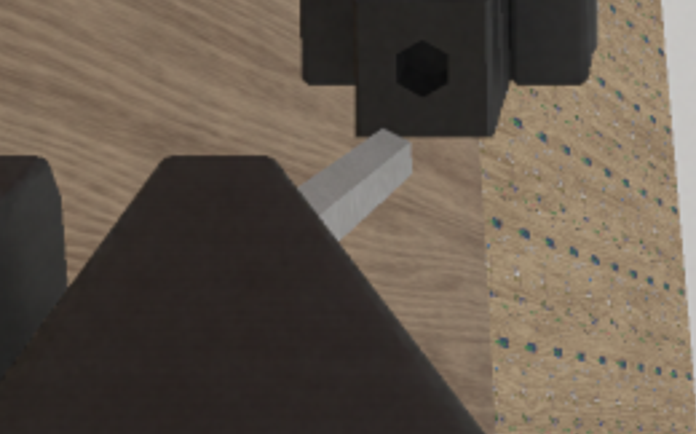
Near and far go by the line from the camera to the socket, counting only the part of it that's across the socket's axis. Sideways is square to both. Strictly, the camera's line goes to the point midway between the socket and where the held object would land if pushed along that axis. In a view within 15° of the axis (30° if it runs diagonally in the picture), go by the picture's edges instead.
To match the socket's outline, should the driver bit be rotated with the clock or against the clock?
with
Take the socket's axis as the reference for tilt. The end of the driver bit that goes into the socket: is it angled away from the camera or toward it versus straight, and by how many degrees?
Away from the camera, 13°
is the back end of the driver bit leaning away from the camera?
no
